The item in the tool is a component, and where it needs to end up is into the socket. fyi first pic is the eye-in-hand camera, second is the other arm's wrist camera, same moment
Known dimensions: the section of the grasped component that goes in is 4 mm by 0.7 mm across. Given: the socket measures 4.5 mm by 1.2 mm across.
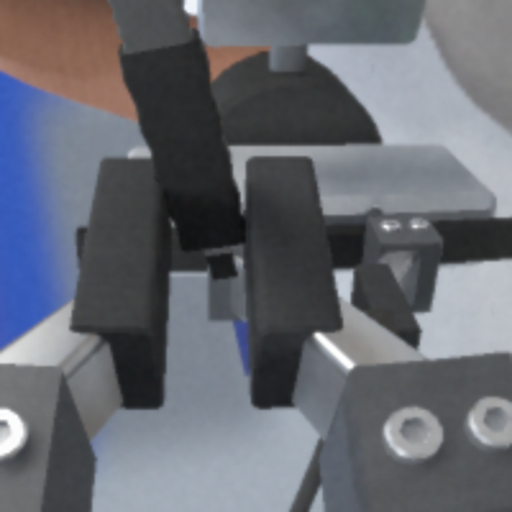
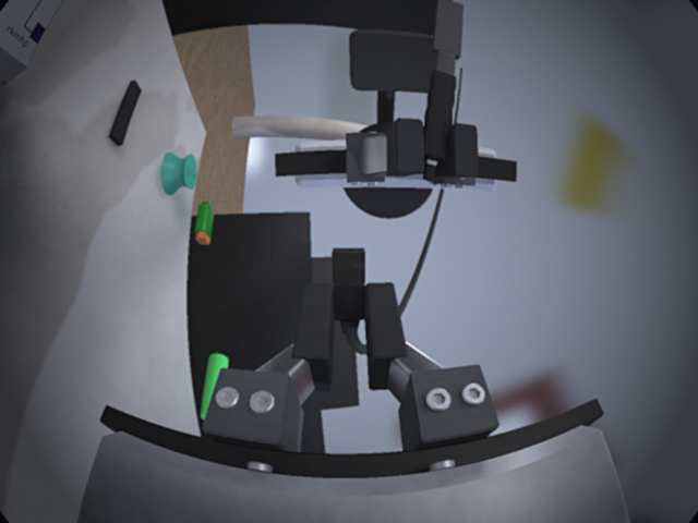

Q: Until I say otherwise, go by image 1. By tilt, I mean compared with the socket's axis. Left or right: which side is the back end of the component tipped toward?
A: Left
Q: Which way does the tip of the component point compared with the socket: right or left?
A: Right
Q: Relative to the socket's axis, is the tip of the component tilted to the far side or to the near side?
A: far side
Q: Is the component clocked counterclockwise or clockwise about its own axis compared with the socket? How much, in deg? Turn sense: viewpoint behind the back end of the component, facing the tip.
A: Can't tell exactly from this view: probably between 16° clockwise and 20° counterclockwise. I'd look again from closer, or from another side.
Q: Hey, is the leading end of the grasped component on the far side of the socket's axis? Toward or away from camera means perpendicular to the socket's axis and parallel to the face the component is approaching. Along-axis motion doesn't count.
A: no
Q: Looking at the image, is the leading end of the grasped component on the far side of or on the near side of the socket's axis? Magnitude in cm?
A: near side, 1.21 cm
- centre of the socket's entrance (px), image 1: [369, 324]
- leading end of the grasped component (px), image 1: [225, 276]
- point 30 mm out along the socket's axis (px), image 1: [402, 212]
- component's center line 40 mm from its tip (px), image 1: [161, 53]
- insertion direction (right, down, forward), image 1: [0.01, 0.79, 0.61]
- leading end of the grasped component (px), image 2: [428, 180]
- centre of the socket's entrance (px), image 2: [348, 250]
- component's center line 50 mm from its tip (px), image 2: [445, 56]
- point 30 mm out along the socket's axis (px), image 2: [346, 155]
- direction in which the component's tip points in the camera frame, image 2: [-0.17, 0.95, 0.24]
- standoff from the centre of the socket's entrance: 2.26 cm
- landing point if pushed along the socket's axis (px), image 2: [426, 245]
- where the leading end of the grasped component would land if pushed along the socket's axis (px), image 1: [223, 355]
